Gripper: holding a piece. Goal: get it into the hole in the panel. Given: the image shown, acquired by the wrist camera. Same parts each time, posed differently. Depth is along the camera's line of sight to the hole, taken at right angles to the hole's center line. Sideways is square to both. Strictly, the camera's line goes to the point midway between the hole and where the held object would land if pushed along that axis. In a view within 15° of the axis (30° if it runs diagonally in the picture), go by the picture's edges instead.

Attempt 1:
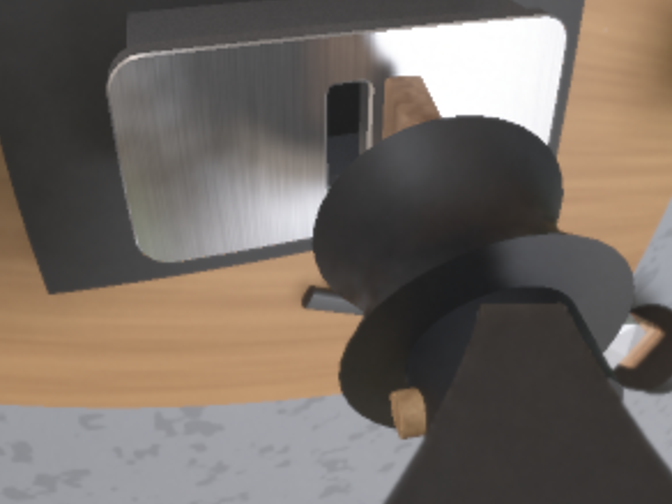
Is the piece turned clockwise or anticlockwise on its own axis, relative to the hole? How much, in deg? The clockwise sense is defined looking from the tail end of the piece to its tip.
Anticlockwise, 2°
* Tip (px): (400, 123)
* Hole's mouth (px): (348, 138)

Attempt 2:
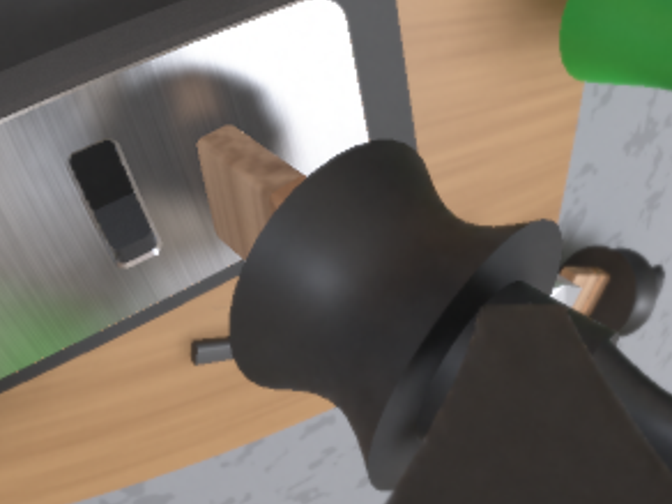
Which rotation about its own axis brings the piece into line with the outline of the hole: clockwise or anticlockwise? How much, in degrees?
Anticlockwise, 5°
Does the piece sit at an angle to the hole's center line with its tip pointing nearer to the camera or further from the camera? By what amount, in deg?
Nearer, 10°
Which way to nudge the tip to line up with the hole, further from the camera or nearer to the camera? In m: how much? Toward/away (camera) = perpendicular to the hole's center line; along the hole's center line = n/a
Nearer, 0.005 m
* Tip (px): (222, 182)
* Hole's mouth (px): (115, 207)

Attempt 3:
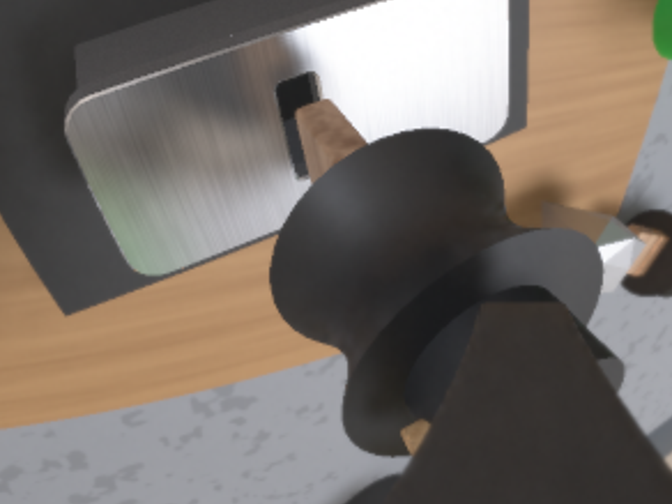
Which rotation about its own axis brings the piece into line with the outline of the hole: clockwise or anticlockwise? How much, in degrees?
0°
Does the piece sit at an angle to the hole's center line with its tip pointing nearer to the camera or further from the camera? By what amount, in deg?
0°
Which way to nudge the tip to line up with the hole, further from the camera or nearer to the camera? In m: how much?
0.000 m
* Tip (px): (321, 150)
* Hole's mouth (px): (305, 128)

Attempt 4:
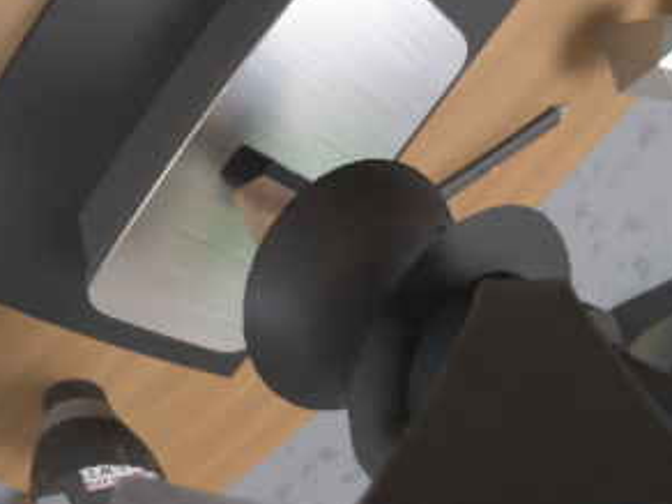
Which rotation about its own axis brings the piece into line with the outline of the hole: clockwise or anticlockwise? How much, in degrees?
Anticlockwise, 37°
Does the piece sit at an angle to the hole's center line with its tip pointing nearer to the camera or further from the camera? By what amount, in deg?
Further, 7°
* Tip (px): (266, 230)
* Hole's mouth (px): (273, 183)

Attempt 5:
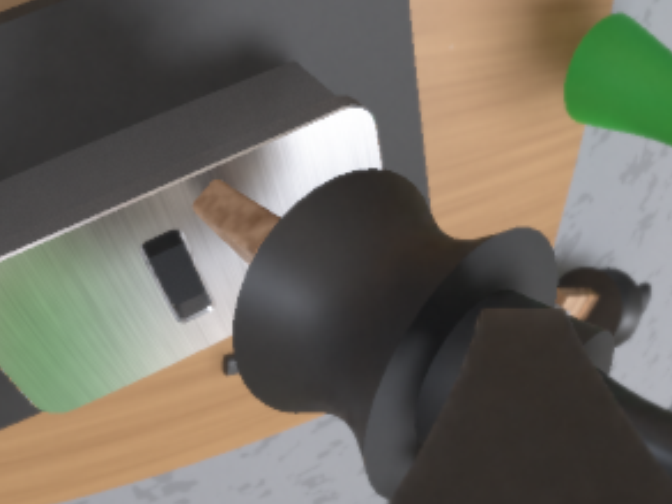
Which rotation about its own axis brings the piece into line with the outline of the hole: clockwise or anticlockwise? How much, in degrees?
Clockwise, 18°
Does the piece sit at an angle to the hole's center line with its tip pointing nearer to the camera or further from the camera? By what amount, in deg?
Further, 3°
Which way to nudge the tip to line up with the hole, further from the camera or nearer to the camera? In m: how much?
Further, 0.011 m
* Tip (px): (234, 225)
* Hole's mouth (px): (179, 278)
